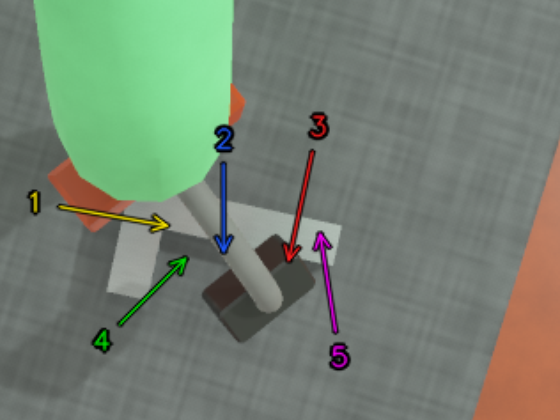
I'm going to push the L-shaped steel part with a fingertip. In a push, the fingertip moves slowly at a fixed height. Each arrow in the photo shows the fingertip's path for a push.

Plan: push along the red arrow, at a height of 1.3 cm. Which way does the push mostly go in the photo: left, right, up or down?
down

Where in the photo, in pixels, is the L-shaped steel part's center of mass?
(206, 233)

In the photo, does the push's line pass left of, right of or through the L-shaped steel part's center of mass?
Right of it

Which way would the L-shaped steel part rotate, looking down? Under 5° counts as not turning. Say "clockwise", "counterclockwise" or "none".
clockwise
